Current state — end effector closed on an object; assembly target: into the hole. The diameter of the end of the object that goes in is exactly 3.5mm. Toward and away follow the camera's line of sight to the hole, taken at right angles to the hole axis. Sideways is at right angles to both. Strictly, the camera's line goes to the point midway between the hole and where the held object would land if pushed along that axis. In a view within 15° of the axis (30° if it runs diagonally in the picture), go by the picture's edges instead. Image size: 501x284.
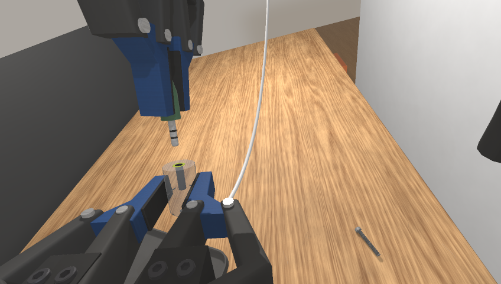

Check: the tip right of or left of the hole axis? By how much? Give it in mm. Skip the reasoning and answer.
0.2 mm left
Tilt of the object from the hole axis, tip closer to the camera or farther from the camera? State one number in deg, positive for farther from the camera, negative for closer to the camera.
0
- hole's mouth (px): (178, 164)
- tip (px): (175, 145)
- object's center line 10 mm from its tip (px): (172, 127)
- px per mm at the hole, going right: 2.0
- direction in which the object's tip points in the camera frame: [0.06, 0.96, 0.26]
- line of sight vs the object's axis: 76°
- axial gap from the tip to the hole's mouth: 10.6 mm
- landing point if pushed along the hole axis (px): (178, 164)
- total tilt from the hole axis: 0°
